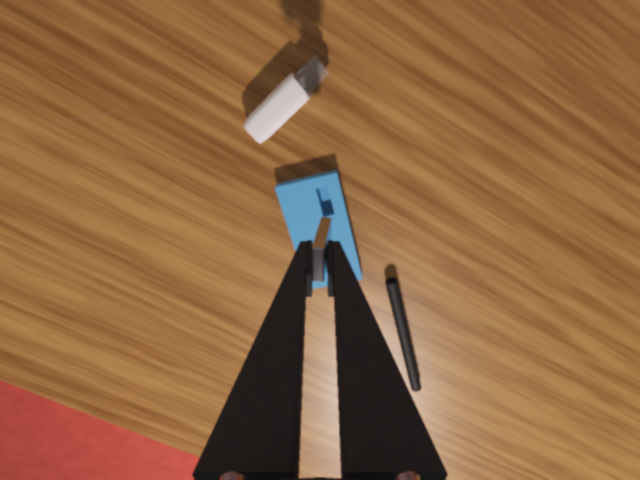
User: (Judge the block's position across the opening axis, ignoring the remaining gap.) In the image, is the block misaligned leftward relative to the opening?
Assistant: No

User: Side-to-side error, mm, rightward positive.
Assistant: 2.6 mm

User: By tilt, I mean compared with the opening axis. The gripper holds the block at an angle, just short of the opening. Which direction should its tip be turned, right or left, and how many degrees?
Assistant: Left, 4 degrees

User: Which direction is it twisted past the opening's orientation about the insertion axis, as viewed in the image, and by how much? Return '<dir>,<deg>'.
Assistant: clockwise,14
